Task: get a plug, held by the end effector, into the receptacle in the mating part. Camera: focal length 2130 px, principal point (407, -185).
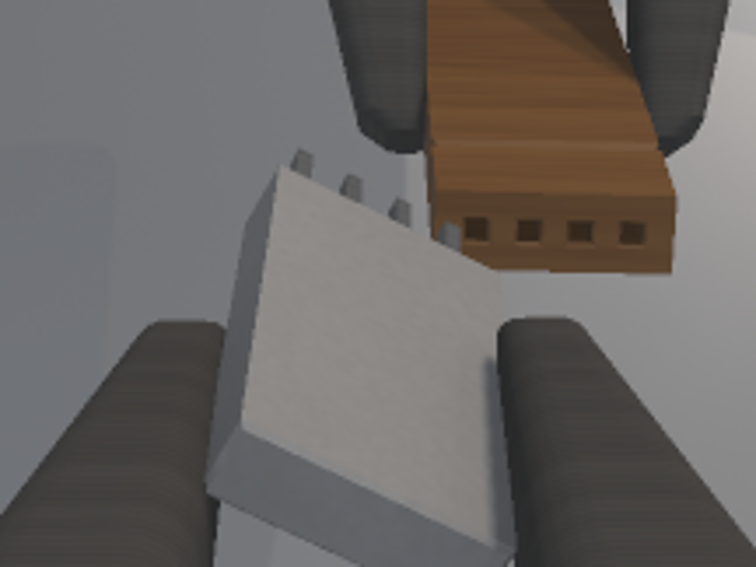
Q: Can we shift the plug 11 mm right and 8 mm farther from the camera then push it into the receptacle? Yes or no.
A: No. Tilt the plug's back end 2° right and 3° closer to the camera, pivoting on its leading end. Turn it 26° counterclockwise, as seen from its back end. Then make that move, and push it straight in.
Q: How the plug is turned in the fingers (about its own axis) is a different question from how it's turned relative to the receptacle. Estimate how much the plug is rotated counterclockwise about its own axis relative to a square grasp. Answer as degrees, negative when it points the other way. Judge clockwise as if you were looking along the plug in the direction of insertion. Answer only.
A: -28
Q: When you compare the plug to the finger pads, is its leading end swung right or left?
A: right
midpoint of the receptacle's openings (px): (554, 233)
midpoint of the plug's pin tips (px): (376, 194)
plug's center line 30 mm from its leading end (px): (360, 474)
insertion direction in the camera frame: [-0.02, -0.24, 0.97]
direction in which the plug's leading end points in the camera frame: [0.01, -0.29, 0.96]
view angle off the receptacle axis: 26°
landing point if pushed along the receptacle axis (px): (375, 149)
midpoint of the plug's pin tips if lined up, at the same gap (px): (564, 282)
